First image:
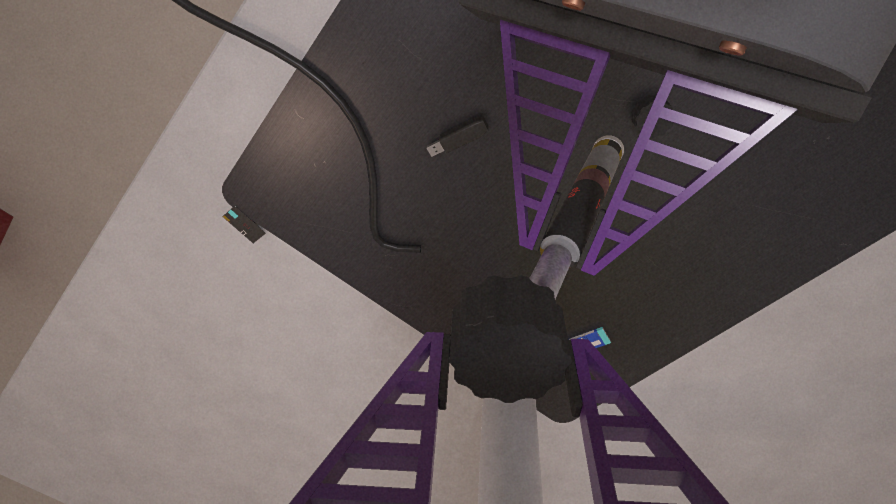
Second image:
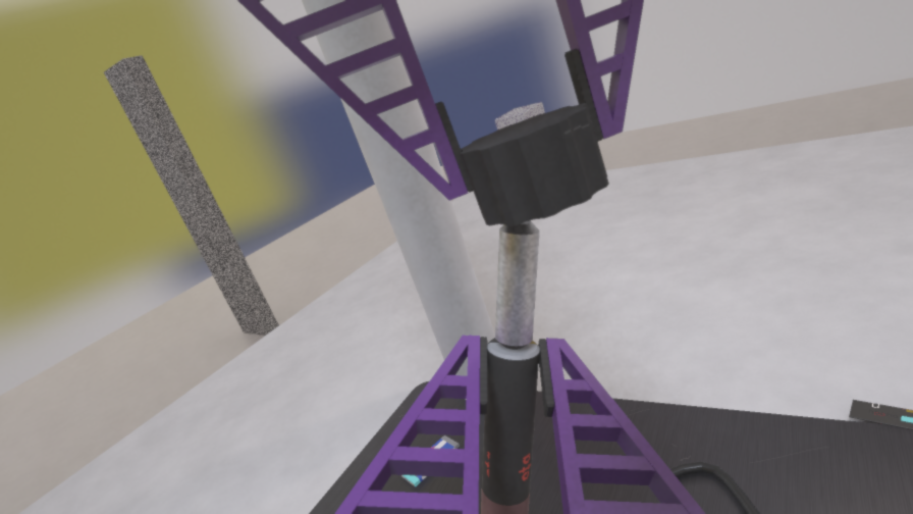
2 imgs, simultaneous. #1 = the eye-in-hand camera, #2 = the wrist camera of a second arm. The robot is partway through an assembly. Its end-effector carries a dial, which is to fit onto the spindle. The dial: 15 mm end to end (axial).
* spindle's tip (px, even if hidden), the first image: (530, 313)
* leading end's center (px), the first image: (507, 316)
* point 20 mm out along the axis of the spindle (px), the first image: (502, 371)
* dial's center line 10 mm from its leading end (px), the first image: (508, 348)
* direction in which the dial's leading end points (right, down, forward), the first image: [0.06, -0.59, 0.80]
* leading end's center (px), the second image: (544, 199)
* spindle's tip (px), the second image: (519, 221)
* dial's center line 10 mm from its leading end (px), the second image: (528, 152)
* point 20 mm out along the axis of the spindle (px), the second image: (525, 121)
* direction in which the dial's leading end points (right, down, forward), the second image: [0.35, 0.89, 0.28]
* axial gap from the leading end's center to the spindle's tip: 5 mm
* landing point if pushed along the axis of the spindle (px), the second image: (542, 222)
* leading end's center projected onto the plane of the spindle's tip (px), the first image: (513, 304)

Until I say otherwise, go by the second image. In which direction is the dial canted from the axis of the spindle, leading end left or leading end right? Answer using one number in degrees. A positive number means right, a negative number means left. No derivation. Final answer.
21

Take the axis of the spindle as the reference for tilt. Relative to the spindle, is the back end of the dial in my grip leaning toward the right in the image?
No

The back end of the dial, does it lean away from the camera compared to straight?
No

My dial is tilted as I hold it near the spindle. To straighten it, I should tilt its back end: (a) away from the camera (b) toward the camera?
a
